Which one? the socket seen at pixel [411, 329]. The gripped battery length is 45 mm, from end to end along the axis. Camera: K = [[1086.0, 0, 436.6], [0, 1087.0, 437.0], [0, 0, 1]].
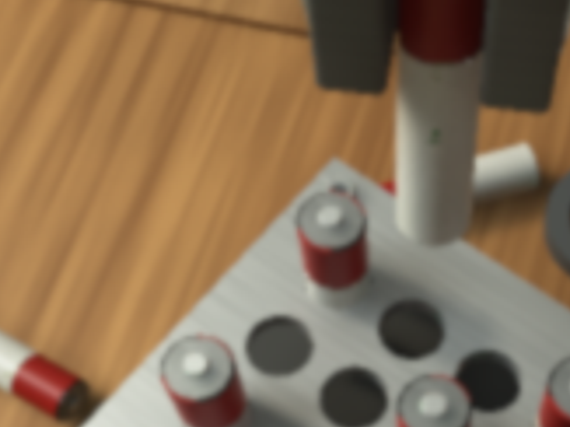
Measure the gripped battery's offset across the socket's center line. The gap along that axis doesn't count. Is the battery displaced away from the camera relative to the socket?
Yes

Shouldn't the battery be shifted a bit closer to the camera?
Yes

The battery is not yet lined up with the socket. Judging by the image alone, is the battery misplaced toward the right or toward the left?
Toward the right

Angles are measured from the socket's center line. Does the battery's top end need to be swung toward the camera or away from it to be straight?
The top end needs to be swung toward the camera.
